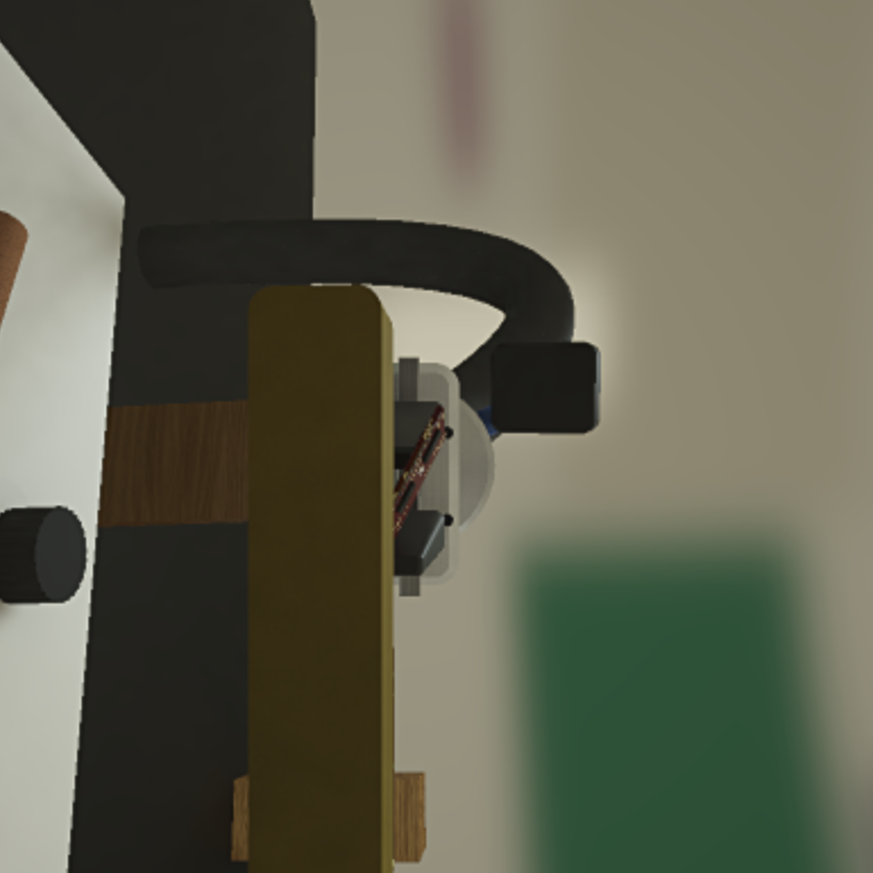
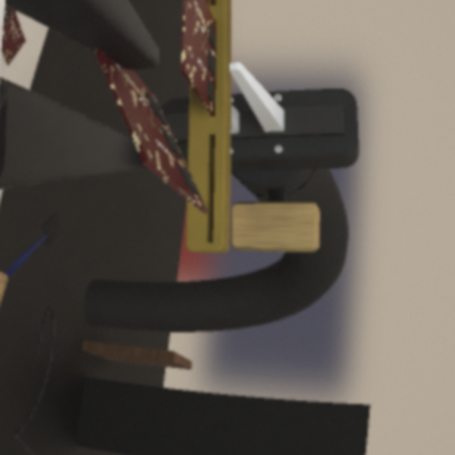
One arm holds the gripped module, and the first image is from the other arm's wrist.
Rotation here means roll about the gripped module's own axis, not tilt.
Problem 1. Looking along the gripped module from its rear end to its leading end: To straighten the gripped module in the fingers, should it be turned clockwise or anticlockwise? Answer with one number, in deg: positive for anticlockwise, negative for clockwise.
-27
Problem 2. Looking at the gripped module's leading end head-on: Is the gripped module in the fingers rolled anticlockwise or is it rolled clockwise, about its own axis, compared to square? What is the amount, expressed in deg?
27 degrees clockwise
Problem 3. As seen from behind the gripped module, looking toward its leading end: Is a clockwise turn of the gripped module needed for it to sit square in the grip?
Yes
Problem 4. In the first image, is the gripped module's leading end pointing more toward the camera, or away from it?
Toward
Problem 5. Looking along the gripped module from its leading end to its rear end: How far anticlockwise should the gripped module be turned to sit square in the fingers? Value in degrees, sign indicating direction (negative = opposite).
+27
